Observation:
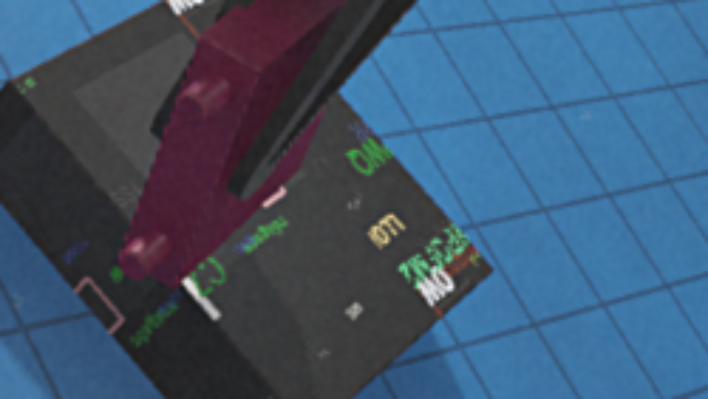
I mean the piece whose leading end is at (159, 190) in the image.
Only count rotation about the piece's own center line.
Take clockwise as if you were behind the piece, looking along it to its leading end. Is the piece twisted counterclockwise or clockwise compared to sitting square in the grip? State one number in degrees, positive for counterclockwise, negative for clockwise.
-6
